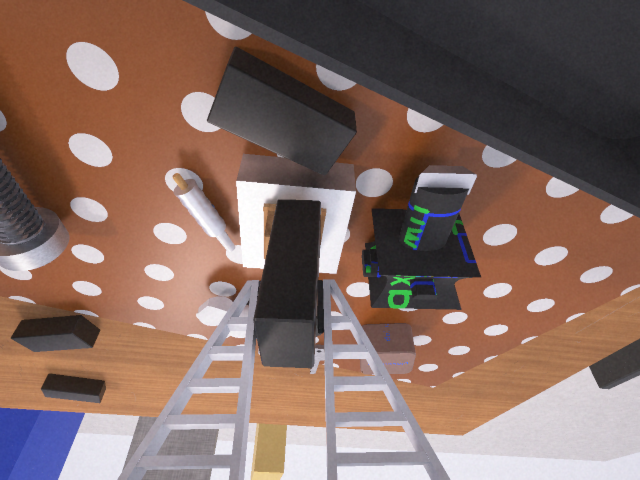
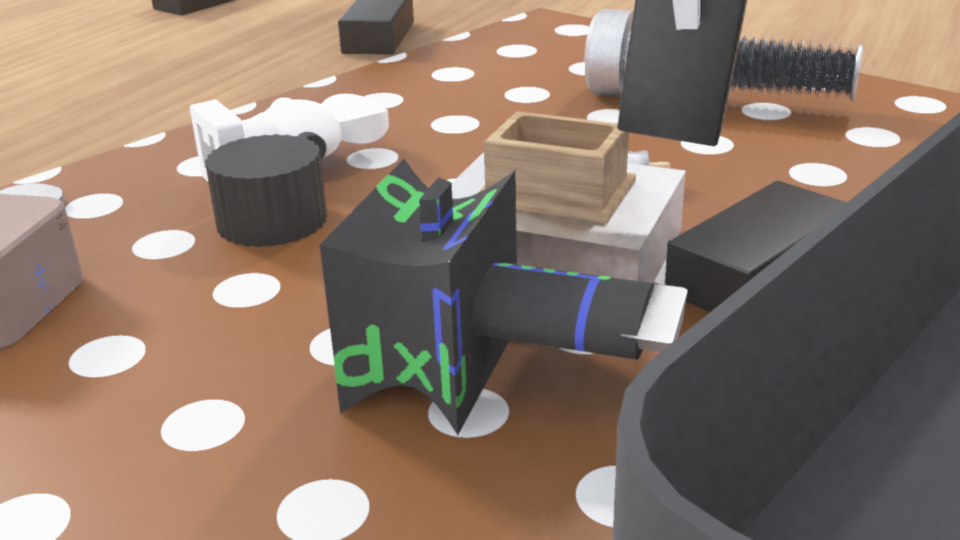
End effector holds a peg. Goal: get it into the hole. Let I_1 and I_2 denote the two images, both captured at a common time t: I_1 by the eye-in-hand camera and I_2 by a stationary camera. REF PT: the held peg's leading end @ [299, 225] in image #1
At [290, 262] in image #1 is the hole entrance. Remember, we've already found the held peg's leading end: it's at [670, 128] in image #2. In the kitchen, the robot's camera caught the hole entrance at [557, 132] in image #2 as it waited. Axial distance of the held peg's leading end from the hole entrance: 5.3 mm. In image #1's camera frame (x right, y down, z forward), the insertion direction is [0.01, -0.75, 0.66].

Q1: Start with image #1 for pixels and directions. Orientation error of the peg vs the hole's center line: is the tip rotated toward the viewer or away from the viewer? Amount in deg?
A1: 5° away
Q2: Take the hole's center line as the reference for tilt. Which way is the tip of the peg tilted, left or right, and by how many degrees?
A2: Right, 2 degrees
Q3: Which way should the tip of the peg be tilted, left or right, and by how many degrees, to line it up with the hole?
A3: Left, 2 degrees
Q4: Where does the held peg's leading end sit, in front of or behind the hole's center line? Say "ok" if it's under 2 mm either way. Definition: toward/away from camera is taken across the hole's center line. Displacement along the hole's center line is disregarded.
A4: In front
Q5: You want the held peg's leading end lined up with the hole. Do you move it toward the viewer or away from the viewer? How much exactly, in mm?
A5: 28.8 mm away
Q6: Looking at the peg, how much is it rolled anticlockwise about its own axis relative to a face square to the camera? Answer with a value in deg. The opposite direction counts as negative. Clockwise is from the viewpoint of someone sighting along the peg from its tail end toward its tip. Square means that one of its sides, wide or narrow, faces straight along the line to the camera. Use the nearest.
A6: 7
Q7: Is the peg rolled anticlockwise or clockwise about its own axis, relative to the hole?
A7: Anticlockwise
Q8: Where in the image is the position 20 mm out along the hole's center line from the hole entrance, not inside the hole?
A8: [287, 302]
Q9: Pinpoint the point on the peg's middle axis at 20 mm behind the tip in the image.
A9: [295, 266]
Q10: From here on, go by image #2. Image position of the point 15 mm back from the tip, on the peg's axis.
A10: [680, 67]
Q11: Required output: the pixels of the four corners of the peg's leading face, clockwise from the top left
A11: [628, 111], [720, 127], [714, 147], [618, 130]
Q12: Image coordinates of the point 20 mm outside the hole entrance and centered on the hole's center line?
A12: [558, 54]
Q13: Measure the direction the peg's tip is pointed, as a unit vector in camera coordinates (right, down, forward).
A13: [-0.07, 0.87, 0.49]
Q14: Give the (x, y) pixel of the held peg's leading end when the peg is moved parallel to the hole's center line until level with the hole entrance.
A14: [668, 149]
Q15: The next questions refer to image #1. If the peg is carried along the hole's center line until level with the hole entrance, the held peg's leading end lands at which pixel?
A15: [300, 214]
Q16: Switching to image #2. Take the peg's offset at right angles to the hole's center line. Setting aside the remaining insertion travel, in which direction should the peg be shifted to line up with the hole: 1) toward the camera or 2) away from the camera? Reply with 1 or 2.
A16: 2
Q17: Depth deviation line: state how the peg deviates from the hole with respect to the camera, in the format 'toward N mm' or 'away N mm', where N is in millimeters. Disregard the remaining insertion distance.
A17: toward 9.8 mm
